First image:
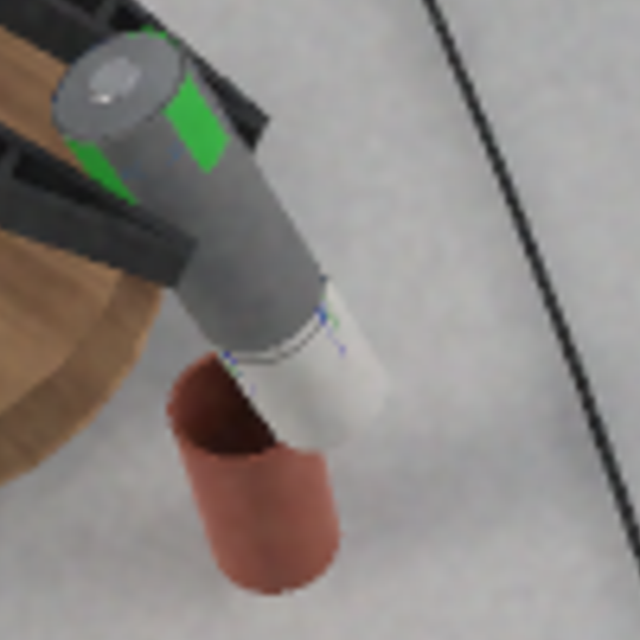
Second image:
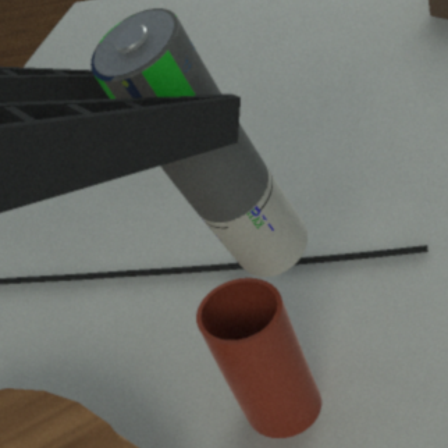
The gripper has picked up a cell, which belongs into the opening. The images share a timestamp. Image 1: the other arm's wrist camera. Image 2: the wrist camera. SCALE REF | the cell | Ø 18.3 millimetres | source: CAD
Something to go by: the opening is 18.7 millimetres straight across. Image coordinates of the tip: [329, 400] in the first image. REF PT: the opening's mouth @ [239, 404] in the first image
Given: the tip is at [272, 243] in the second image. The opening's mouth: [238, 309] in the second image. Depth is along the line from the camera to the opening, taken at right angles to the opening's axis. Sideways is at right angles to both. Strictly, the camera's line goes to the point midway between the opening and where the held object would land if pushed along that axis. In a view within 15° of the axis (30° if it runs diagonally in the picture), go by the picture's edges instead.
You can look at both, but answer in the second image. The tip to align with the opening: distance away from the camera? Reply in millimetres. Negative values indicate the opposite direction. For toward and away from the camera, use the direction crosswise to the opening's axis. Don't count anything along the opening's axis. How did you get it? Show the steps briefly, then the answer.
The second image: tip at [272, 243], opening at [238, 309]
The first image: tip at [329, 400], opening at [239, 404]
Let g be the gap along the axis, d the offset away from the second image's camera, and s the offset to the right in the second image
s ≈ 13.2 mm
In the second image it looks 11.3 mm out along the axis: 0.73 g + 0.69 d - 0.04 s = 11.3
In the first image it looks 12.5 mm across the axis (right is positive): 0.93 d + 0.37 s = 12.5
Solving: g = 8.5 mm, d = 8.2 mm
So: -8.2
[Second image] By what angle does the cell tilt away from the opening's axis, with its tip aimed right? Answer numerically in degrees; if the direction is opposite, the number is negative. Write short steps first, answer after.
Tip at [272, 243]
50 mm back along its center line: [170, 100]
If it were straight, that would be at [216, 54]
The difference has a component of 56.7 px left
At about 5.05 px/mm, that's 56.7 / 5.05 = 11.2 mm
Its tail end leans asin(11.2 / 50) = 13° that way, so its tip points right
So: 13
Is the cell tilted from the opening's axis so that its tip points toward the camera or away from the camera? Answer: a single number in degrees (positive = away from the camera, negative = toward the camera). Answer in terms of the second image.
11
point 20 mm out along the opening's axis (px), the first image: [217, 324]
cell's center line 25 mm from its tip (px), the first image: [256, 291]
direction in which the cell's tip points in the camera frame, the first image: [0.31, 0.50, 0.81]
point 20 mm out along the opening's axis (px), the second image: [212, 246]
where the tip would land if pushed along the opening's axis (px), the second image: [281, 269]
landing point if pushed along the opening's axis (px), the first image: [336, 432]
